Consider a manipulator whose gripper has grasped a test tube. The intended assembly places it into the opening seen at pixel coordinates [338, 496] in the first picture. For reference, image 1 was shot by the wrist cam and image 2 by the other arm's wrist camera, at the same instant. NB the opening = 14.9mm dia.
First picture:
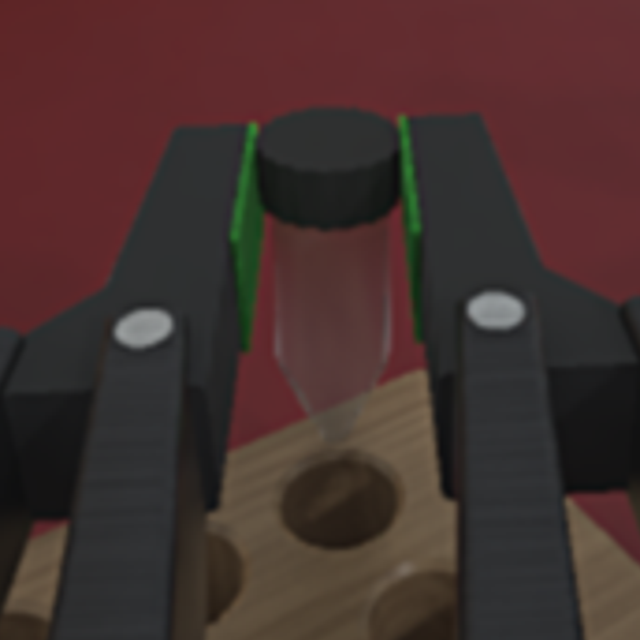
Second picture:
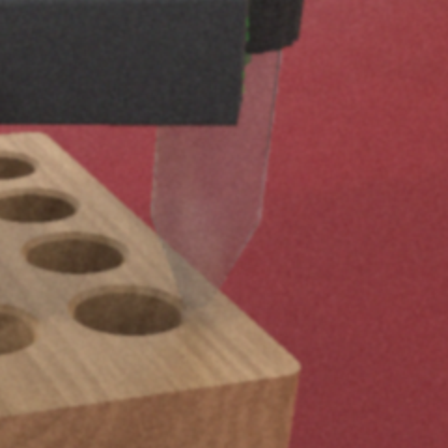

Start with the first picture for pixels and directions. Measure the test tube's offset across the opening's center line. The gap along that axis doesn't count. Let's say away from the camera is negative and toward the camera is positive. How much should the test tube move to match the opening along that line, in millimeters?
+9.2 mm

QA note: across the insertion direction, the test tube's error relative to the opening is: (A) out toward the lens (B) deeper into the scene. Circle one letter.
B

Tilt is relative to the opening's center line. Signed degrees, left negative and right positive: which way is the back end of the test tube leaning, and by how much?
+2°

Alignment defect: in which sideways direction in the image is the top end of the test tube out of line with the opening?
Right

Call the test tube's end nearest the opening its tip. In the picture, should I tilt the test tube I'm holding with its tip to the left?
No
